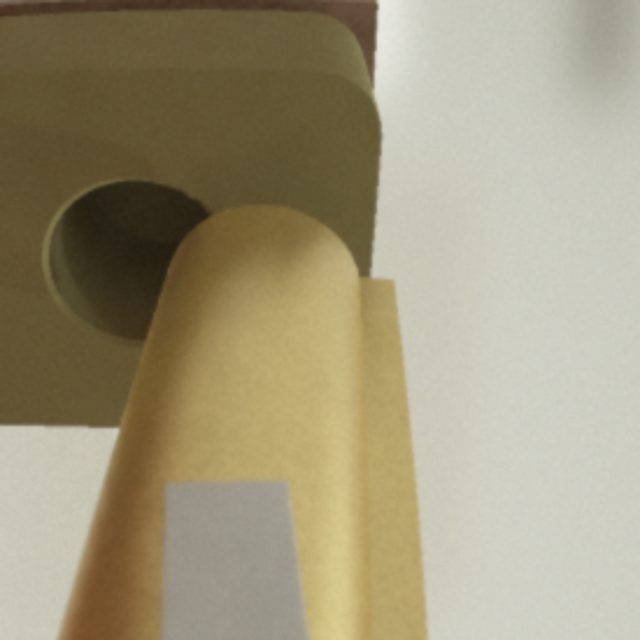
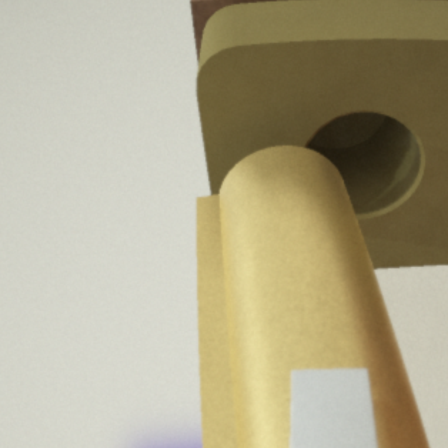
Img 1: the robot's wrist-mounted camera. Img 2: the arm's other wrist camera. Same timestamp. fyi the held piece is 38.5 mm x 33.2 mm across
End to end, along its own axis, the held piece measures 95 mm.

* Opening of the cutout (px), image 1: (137, 266)
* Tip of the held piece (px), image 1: (263, 293)
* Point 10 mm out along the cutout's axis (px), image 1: (129, 292)
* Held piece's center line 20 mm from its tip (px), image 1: (255, 354)
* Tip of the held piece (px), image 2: (282, 200)
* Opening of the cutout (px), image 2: (362, 167)
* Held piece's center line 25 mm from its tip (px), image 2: (294, 261)
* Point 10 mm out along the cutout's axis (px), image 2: (369, 185)
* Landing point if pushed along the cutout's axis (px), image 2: (279, 178)
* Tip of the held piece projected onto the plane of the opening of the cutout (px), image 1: (265, 261)
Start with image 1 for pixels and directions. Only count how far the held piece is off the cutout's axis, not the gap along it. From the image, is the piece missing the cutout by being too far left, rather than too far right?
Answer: No
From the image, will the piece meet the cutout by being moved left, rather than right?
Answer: Yes
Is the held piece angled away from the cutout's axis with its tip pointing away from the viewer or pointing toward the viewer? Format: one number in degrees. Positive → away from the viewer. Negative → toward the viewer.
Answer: +1
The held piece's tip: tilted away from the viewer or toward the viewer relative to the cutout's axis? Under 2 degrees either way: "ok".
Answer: ok
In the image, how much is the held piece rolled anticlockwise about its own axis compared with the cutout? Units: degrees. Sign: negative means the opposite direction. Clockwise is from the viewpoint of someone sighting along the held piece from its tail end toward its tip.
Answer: 0
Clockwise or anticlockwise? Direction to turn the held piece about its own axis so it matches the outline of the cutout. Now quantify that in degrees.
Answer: 0 degrees
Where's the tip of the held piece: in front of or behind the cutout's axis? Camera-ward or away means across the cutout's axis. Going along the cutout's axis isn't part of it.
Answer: In front
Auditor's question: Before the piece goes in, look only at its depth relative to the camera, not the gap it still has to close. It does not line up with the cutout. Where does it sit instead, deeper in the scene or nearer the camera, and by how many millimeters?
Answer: Nearer the camera, 5 mm
